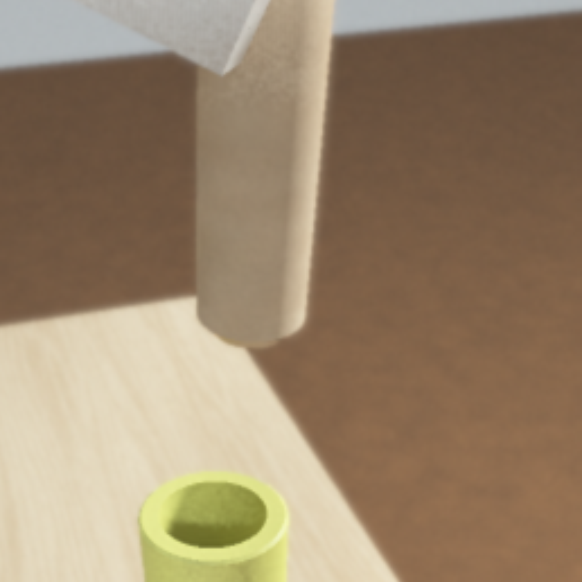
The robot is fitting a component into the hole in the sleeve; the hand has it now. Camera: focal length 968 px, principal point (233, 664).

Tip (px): (249, 330)
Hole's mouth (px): (213, 513)
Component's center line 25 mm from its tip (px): (262, 59)
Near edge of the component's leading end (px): (250, 349)
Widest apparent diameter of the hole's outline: 108 px
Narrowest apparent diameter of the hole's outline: 67 px
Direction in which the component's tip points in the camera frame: [-0.03, 0.67, 0.74]
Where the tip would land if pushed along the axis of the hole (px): (250, 488)
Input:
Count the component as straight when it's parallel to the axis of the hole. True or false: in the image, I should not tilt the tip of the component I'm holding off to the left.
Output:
True
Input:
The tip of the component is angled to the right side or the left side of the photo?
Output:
It is angled to the left side.
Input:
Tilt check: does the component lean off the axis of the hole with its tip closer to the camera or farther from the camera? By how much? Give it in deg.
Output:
Farther, 1°
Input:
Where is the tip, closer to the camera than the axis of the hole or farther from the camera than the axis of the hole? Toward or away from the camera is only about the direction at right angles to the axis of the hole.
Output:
Farther
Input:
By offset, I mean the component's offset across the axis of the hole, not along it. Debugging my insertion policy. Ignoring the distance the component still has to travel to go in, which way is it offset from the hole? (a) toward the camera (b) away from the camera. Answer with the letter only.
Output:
b
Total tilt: 3°
